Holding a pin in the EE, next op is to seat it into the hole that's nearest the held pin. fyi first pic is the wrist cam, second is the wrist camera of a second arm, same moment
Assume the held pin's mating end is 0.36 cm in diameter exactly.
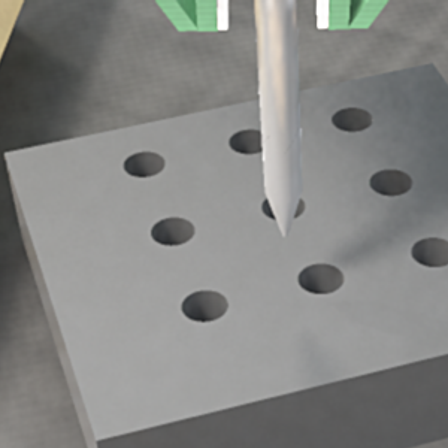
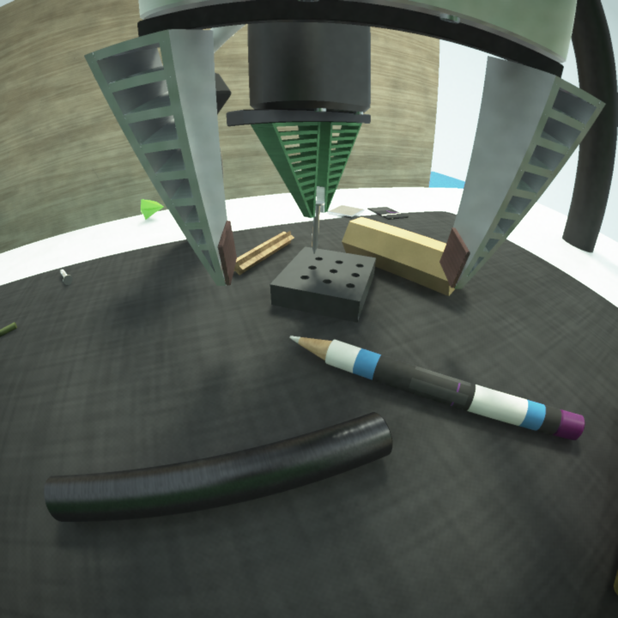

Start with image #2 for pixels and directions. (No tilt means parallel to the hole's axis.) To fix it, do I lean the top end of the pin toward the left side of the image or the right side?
Left side

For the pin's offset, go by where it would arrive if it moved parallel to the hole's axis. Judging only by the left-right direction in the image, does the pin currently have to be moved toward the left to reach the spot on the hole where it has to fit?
Yes

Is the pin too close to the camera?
No.

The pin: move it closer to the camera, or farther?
Closer
